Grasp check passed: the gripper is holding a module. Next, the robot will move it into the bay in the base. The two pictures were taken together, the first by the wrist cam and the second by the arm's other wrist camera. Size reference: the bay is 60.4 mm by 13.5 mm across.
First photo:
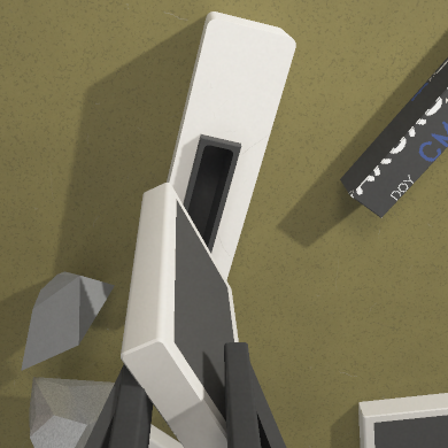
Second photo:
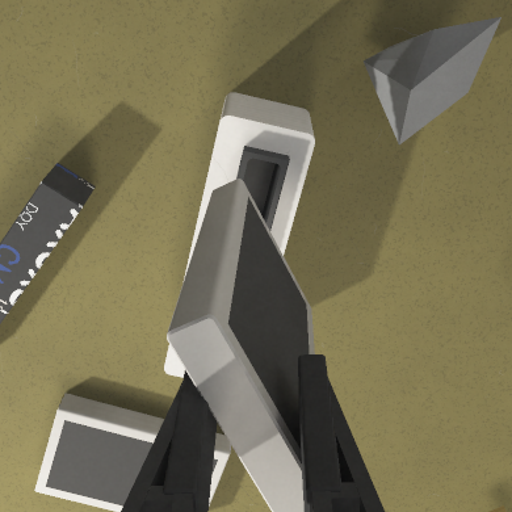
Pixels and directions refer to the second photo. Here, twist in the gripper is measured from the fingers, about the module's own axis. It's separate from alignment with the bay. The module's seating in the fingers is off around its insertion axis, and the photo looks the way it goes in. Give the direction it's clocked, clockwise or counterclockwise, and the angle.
counterclockwise, 25°
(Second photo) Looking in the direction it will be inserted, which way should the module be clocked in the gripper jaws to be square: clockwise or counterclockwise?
Clockwise
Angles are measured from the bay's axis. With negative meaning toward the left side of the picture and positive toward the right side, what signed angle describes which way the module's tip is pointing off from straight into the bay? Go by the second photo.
+2°
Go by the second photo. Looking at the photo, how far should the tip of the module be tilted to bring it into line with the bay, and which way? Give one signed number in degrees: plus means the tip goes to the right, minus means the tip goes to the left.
-2°
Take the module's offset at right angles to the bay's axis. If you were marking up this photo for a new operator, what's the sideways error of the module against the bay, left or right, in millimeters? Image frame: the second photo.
Right, 6 mm
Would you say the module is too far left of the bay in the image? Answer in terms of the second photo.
No
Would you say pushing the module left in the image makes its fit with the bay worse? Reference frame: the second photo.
No
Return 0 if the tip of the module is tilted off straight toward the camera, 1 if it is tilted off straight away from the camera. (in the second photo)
1
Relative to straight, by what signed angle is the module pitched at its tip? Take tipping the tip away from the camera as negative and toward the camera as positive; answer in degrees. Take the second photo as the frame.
-3°
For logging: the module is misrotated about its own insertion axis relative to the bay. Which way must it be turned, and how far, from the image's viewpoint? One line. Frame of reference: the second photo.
clockwise 40 degrees
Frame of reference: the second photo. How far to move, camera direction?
4 mm away from the camera.
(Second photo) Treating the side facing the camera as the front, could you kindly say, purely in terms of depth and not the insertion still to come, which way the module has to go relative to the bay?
Toward the back
